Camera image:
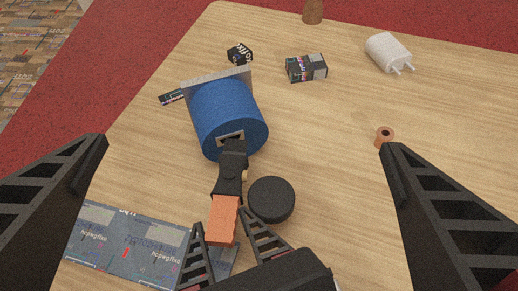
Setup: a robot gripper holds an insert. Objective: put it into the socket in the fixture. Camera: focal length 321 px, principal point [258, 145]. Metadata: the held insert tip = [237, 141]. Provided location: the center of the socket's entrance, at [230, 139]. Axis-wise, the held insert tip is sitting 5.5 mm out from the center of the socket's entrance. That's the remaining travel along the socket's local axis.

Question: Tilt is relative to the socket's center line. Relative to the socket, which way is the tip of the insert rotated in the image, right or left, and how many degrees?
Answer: Right, 25 degrees
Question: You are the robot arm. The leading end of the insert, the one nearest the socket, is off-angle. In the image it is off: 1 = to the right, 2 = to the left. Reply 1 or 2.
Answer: 1
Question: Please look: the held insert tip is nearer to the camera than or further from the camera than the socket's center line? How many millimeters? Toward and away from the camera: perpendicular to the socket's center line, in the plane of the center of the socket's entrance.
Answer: 1 mm nearer
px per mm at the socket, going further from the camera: 0.7
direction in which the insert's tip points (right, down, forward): [0.11, -0.83, 0.54]
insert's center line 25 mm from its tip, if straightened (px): [245, 164]
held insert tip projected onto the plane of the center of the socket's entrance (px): [235, 136]
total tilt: 26 degrees
